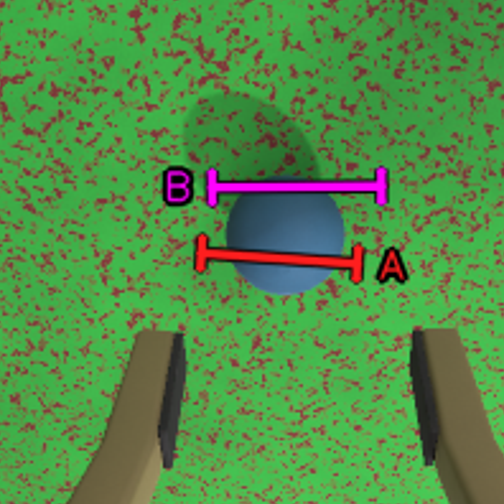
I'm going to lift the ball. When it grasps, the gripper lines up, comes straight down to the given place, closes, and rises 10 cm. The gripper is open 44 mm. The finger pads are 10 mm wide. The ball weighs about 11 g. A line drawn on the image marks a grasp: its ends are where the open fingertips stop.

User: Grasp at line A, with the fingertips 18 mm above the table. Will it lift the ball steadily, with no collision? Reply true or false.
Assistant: true
